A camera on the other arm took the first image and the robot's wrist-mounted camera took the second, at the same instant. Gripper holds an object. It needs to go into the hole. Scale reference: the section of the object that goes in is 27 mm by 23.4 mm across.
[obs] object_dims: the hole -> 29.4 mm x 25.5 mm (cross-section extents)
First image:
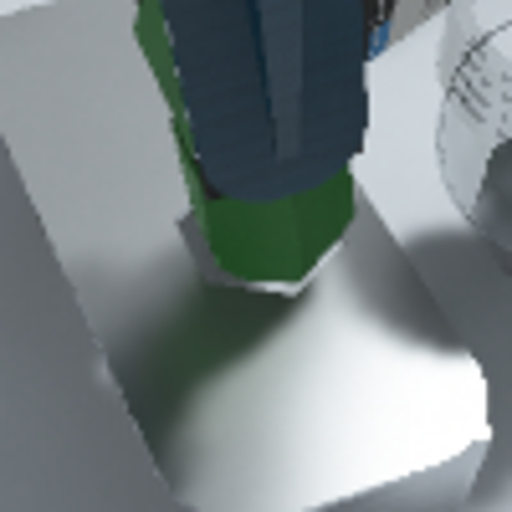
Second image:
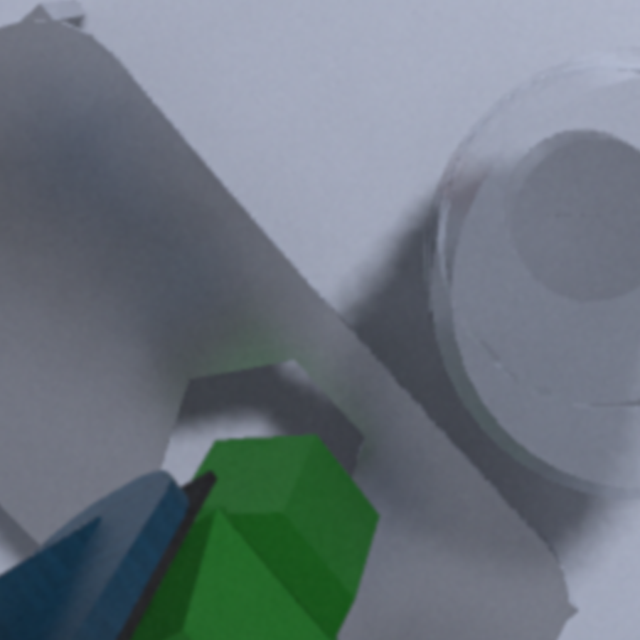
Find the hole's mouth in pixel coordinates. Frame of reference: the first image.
(258, 230)
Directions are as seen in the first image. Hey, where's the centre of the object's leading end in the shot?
(277, 241)
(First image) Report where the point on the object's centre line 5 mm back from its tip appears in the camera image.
(274, 222)
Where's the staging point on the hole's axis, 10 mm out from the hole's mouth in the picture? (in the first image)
(263, 190)
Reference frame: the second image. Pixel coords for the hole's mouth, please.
(261, 457)
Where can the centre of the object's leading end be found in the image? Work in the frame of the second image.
(291, 491)
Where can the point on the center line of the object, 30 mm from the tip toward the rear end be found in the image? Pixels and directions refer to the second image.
(239, 610)
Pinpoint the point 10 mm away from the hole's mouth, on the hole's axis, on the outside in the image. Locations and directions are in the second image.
(257, 484)
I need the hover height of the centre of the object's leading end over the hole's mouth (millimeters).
3.1 mm
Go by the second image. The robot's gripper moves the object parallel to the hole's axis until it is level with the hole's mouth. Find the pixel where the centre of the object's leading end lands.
(291, 483)
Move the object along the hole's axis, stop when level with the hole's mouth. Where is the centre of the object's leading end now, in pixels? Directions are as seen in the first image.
(275, 253)
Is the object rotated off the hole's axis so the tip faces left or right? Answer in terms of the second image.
right
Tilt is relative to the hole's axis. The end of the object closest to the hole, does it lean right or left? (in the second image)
It leans right.
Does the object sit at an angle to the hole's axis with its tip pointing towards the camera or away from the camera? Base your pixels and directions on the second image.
towards
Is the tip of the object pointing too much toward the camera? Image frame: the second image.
Yes
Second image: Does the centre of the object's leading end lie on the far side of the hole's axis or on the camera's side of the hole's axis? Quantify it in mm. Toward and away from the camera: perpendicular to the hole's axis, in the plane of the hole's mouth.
far side, 3.3 mm
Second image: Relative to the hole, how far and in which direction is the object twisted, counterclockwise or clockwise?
It's twisted 4° clockwise.
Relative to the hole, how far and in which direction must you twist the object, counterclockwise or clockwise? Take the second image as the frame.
Twist it 4° counterclockwise.
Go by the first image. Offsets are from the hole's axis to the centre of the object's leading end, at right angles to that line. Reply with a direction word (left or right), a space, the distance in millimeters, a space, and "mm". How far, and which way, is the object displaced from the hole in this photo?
right 3.3 mm
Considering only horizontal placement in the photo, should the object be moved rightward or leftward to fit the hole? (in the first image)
It should be moved leftward.
